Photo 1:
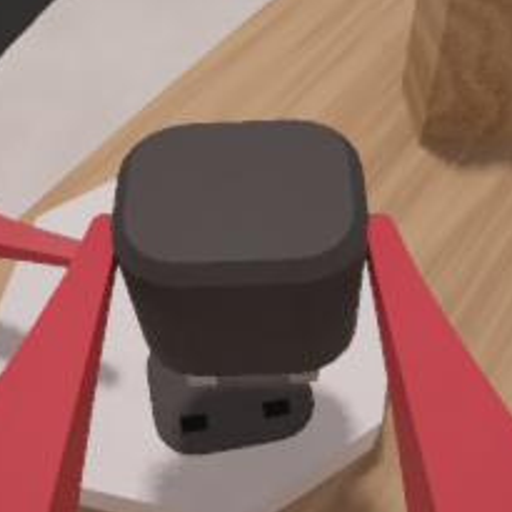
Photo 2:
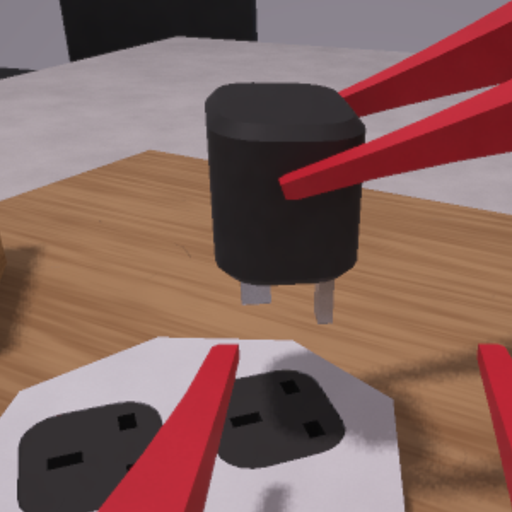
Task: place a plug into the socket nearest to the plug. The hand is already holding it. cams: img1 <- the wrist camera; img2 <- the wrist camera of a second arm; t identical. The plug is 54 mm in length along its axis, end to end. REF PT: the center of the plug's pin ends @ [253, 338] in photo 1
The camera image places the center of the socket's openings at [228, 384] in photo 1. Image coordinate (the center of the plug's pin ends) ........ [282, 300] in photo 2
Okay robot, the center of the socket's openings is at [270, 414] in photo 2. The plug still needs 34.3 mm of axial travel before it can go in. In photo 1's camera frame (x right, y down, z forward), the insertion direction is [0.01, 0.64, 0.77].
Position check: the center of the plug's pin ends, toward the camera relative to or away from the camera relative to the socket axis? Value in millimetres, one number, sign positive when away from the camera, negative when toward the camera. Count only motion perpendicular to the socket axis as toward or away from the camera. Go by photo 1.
-5.2
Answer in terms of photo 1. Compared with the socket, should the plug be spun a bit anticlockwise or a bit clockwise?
anticlockwise
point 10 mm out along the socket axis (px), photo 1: [227, 367]
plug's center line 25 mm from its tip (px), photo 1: [247, 279]
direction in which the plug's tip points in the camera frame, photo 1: [0.06, 0.63, 0.77]
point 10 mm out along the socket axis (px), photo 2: [270, 386]
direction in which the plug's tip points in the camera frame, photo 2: [-0.06, 0.84, 0.54]
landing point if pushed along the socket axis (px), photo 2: [285, 399]
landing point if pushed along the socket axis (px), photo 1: [253, 400]
